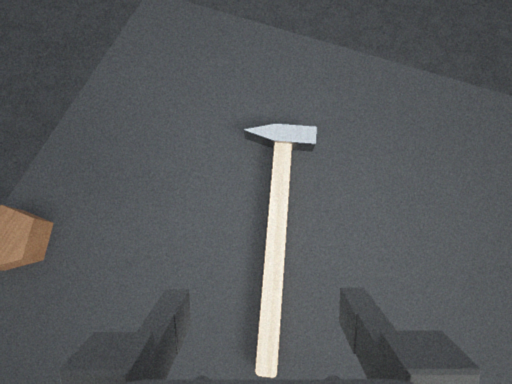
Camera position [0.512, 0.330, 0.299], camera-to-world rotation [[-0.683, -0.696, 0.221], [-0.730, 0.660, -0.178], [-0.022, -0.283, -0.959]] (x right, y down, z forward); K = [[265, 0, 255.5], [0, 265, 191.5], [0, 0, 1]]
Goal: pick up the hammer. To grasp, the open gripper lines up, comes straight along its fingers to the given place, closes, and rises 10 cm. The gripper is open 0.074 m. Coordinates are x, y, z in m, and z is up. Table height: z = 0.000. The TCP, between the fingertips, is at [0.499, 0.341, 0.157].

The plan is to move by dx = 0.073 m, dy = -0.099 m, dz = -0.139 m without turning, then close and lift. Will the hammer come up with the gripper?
Yes
